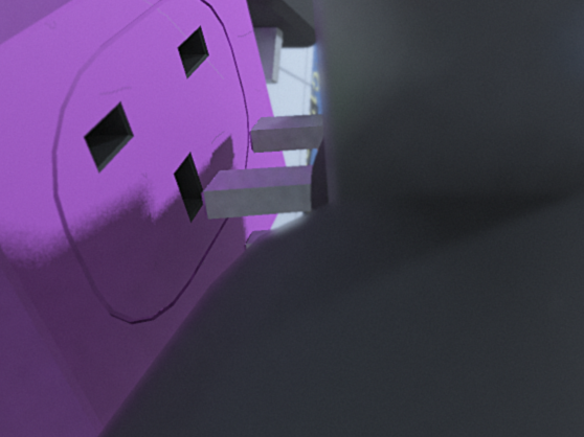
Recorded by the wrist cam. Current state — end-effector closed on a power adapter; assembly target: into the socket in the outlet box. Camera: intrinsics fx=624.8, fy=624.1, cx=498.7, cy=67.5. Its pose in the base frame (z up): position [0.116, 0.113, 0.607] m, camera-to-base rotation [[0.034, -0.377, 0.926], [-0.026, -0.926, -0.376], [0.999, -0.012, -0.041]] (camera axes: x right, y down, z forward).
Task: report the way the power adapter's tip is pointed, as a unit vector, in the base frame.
[-0.14, 0.01, -0.99]

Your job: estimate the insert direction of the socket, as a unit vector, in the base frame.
[0.00, 0.00, -1.00]

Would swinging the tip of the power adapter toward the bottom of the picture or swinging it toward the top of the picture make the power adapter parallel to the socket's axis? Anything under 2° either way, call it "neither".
Up

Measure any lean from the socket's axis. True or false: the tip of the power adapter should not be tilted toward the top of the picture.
False

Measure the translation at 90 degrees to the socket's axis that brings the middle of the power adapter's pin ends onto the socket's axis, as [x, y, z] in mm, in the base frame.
[-3.1, 14.4, 0.0]

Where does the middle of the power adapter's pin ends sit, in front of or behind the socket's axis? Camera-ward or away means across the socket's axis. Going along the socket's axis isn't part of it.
Behind

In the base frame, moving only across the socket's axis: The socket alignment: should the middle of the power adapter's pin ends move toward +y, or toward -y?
+y

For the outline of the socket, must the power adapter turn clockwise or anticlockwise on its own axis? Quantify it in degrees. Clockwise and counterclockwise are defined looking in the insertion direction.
Anticlockwise, 13.5°

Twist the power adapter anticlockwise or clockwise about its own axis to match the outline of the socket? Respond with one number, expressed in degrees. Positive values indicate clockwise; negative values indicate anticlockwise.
-13.5

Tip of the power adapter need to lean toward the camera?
No

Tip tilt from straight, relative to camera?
7.2° toward the camera.
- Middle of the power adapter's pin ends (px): (243, 217)
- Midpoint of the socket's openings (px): (176, 146)
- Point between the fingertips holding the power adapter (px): (499, 180)
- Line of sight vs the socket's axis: 60.4°
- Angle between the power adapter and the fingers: 96.0°
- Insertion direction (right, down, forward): [-1.00, 0.01, 0.04]
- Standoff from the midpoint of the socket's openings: 5.8 mm
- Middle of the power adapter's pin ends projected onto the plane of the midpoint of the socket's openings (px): (207, 217)
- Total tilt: 8.1°
